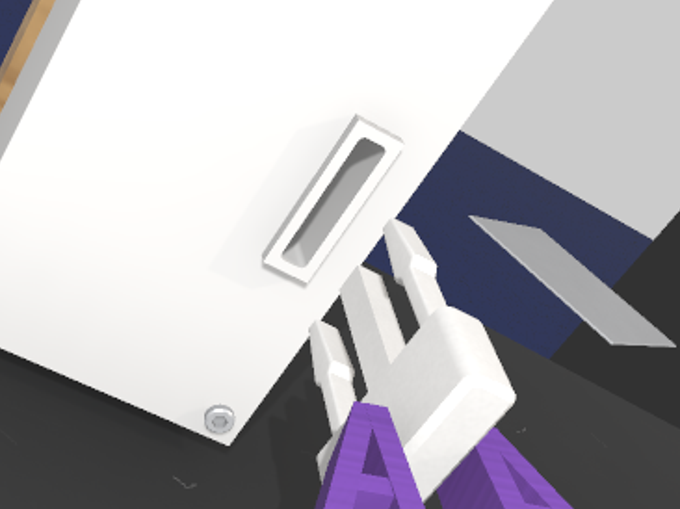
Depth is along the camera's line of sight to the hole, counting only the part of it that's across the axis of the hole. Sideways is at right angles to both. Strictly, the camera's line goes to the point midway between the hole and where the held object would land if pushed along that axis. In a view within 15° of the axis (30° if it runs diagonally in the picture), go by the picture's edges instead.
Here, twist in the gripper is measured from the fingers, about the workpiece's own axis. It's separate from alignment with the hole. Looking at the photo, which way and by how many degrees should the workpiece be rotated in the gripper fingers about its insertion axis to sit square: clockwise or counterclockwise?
counterclockwise, 14.8°
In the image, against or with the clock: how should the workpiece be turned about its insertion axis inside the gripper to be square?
against the clock
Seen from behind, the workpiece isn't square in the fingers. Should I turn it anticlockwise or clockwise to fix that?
anticlockwise
